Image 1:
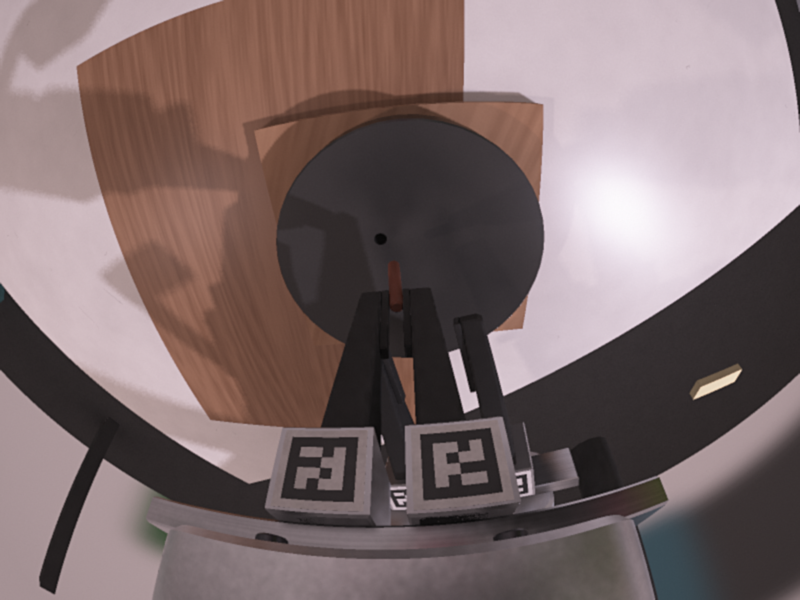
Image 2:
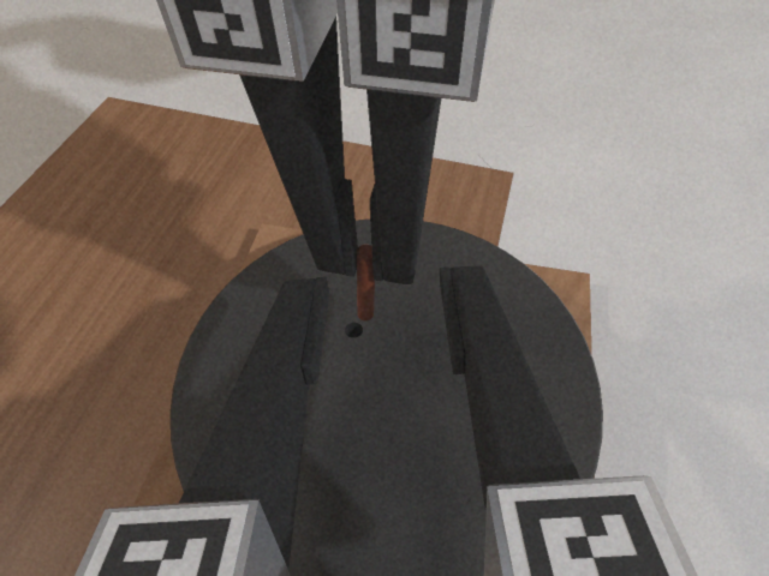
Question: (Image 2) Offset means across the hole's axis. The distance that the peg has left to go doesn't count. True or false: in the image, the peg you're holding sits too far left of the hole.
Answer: False
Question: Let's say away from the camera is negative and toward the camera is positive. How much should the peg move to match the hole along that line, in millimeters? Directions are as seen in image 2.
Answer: -5 mm
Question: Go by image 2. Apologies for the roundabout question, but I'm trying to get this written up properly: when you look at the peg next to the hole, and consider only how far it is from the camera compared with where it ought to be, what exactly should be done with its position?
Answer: Move it farther from the camera
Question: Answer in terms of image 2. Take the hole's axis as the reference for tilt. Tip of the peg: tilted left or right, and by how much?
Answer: Left by 3°
